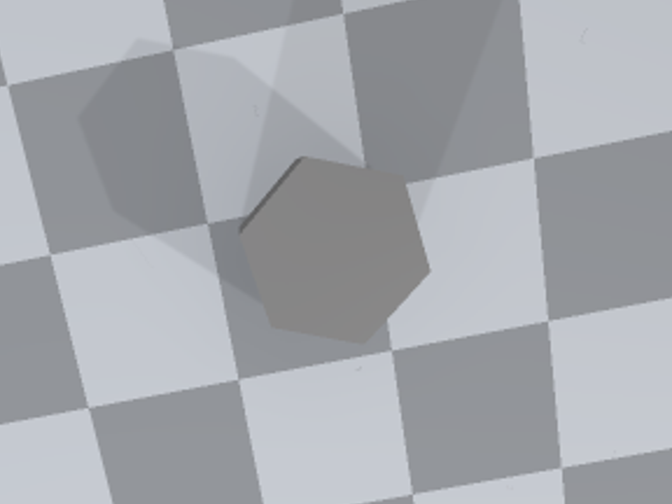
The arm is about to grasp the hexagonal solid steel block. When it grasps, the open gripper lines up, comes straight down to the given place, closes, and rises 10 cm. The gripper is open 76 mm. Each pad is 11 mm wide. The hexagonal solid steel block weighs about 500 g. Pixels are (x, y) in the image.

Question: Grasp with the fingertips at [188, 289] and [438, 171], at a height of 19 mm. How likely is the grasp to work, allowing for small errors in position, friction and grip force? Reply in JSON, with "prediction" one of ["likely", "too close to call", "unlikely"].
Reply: {"prediction": "likely"}
